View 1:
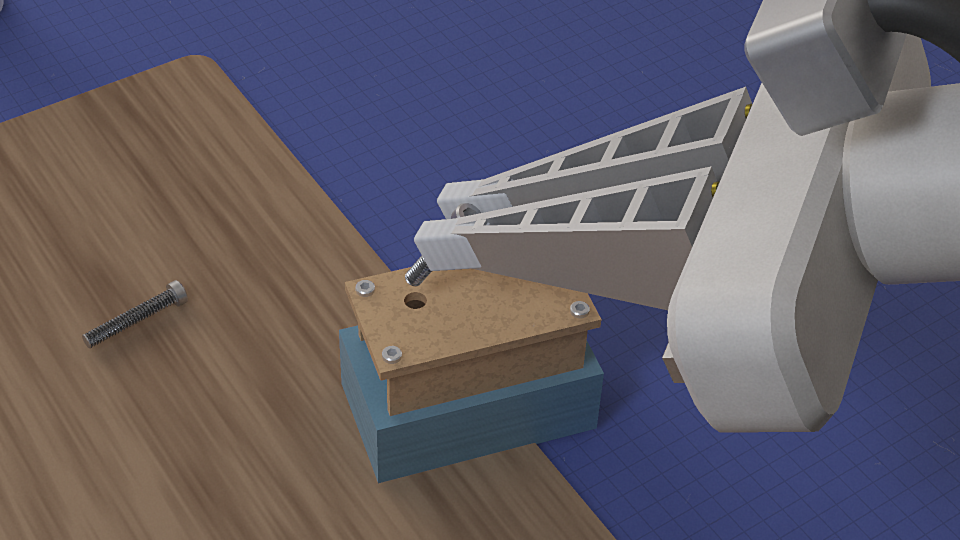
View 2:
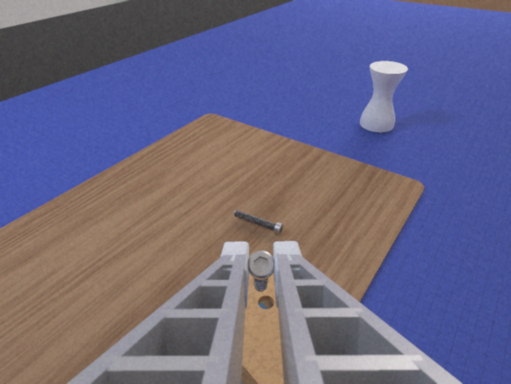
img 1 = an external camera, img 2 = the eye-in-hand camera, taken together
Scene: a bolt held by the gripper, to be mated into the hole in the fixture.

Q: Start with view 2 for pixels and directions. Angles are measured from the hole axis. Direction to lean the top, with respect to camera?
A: Away from the camera.
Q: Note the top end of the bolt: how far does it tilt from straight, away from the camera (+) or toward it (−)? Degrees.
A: -28°
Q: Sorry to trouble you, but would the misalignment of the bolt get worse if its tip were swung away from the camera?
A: Yes
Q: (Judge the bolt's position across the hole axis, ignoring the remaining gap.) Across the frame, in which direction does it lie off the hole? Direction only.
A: left
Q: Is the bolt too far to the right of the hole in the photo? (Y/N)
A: N
